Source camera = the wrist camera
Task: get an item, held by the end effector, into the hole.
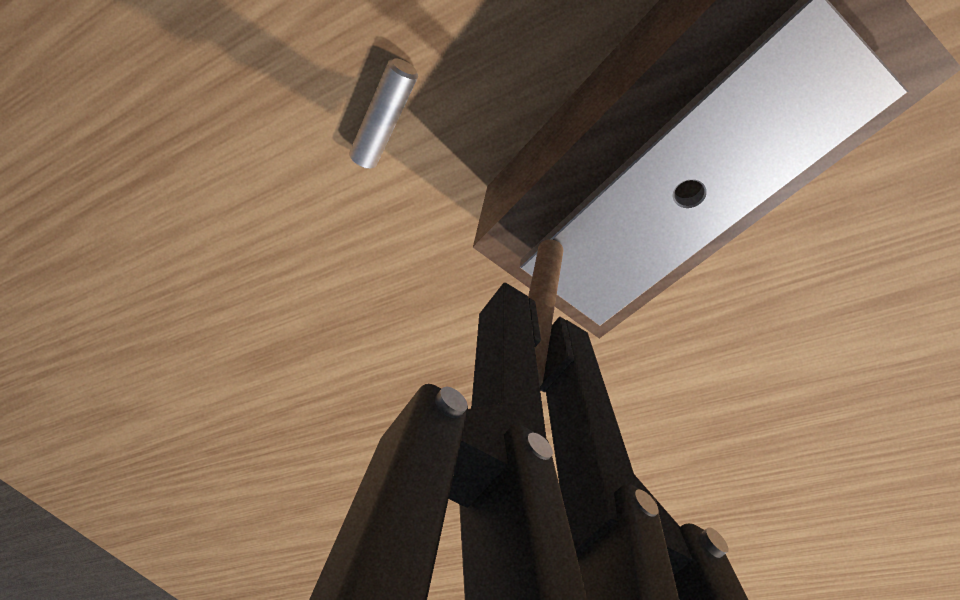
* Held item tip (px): (550, 249)
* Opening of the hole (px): (689, 194)
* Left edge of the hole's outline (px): (674, 195)
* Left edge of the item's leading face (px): (538, 250)
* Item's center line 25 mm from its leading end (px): (539, 314)
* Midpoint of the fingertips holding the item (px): (534, 324)
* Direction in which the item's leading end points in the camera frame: [0.19, -0.67, 0.72]

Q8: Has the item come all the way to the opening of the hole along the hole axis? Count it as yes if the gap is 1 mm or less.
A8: Yes
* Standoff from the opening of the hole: 0.5 mm
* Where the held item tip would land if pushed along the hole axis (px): (550, 248)
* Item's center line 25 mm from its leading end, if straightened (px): (546, 309)
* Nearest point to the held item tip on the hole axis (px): (689, 195)

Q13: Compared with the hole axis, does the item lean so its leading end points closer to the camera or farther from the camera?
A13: Closer

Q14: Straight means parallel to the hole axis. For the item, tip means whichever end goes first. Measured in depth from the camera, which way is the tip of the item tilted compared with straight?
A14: Toward the camera

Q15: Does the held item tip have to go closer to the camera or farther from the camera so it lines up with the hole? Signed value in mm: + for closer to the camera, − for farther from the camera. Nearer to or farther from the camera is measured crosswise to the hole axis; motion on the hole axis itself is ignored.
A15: 11.6
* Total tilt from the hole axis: 6 degrees
